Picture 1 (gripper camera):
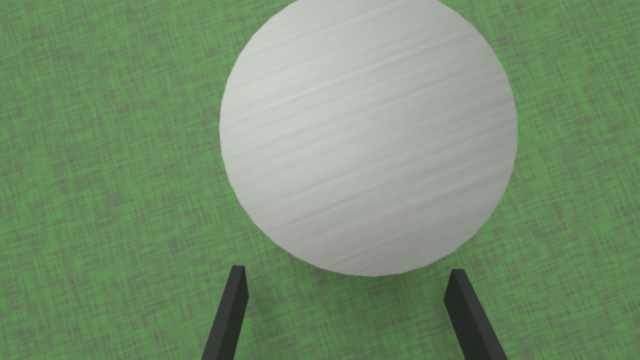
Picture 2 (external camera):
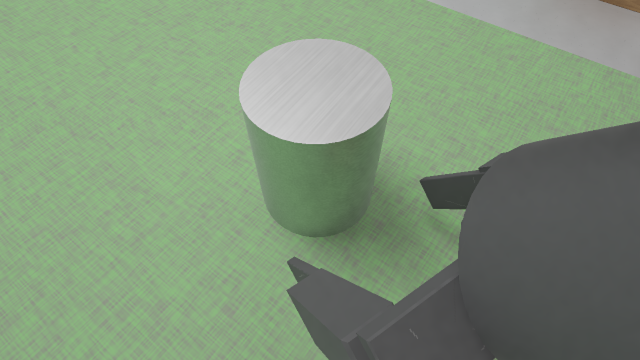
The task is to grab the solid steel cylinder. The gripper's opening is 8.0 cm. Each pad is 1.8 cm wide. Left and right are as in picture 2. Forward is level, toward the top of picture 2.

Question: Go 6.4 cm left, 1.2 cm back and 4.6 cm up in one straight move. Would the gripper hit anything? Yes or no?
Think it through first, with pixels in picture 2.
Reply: Path of the gripper's tip: (367, 231) to (223, 206)
Height above the table: 2.1 cm to 6.7 cm
After 3.5 cm, a finger hits the solid steel cylinder at (373, 166).
Answer: Yes
